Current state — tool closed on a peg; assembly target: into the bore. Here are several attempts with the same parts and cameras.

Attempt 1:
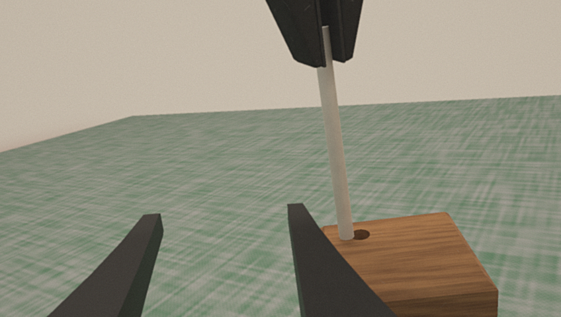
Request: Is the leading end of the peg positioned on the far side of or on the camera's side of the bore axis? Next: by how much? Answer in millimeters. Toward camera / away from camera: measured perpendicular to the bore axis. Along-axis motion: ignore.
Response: 1.9 mm to the camera's side
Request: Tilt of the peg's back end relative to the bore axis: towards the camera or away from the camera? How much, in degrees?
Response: 2.6° away
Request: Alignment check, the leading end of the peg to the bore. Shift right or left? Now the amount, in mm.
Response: 4.5 mm right
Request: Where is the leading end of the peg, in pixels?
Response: (346, 236)

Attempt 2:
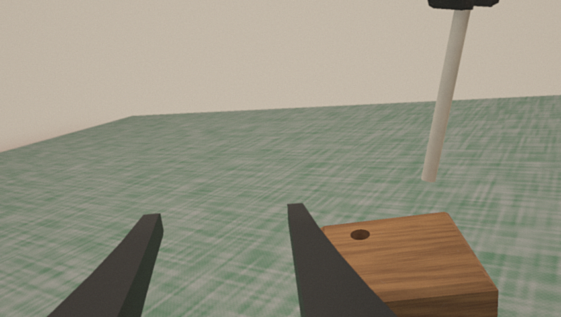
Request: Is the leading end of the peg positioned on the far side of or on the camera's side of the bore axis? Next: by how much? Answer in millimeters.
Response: 19.4 mm to the far side
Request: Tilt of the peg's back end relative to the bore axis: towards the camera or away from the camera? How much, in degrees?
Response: 7.8° away
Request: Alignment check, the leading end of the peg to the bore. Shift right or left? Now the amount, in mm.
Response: 24.0 mm left
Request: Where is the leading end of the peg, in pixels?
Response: (428, 179)

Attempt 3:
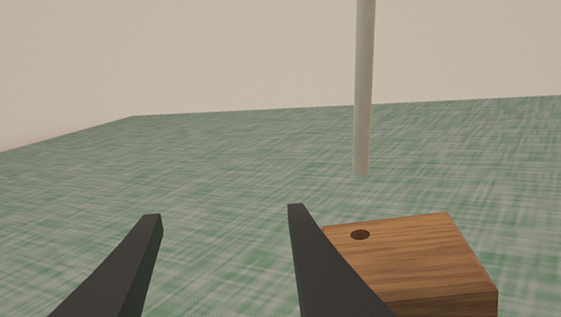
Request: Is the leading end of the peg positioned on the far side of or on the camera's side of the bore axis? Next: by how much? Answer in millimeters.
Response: 3.7 mm to the camera's side
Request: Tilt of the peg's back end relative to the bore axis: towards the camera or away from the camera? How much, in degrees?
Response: 3.4° towards
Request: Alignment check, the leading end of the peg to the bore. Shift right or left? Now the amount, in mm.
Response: 2.1 mm left
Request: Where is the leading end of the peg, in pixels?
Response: (360, 171)

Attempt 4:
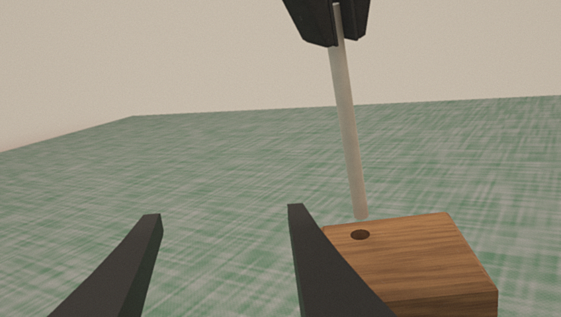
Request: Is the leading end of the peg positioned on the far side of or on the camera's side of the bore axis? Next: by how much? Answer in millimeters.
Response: 0.6 mm to the far side
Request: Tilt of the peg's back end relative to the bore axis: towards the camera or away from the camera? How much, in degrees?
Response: 3.5° towards
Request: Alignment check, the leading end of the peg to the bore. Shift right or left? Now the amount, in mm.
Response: 1.0 mm left
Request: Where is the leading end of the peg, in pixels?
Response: (361, 215)

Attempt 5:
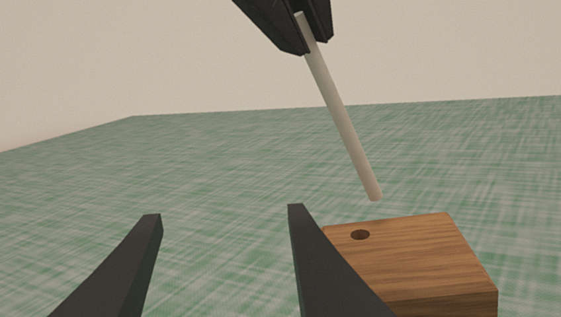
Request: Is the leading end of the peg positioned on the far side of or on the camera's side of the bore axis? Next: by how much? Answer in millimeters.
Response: 10.1 mm to the far side
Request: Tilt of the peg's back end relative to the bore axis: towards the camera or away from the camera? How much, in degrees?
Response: 8.5° towards
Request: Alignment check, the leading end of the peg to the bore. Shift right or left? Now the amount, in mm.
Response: 6.5 mm left
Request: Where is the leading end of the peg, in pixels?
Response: (375, 196)

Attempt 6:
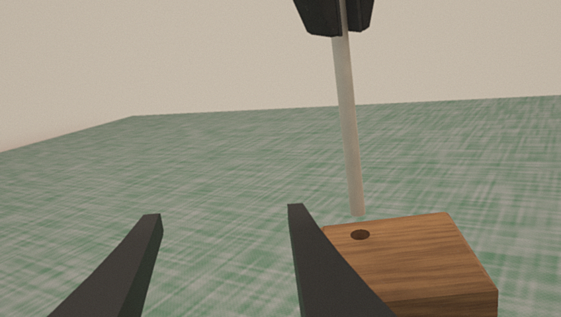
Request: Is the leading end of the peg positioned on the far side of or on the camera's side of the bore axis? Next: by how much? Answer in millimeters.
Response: 0.0 mm
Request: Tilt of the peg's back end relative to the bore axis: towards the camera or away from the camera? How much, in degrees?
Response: 0.0°
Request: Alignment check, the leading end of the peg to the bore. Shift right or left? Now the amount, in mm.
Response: 0.0 mm
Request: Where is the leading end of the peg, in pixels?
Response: (357, 212)

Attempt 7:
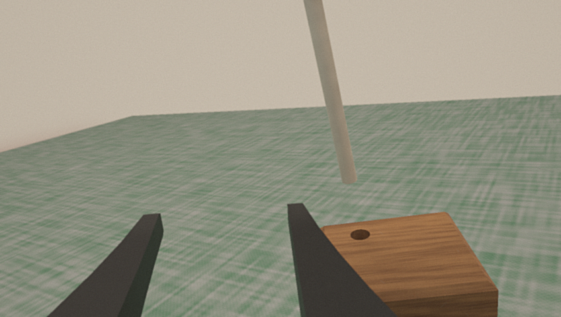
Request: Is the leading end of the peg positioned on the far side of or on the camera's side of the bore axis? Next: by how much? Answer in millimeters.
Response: 0.6 mm to the far side
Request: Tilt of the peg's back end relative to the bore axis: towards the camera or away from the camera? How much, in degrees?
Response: 4.2° towards
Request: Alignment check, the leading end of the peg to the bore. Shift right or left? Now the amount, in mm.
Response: 1.6 mm right
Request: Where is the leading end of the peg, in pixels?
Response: (349, 180)

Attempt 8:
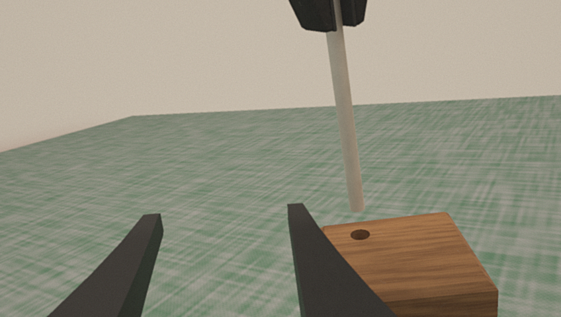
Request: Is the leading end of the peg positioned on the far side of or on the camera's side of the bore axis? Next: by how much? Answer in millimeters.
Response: 0.1 mm to the far side
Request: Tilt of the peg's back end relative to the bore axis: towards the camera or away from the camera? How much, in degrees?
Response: 0.9° towards
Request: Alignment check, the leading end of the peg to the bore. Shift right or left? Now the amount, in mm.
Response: 0.0 mm
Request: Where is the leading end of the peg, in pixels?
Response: (357, 208)
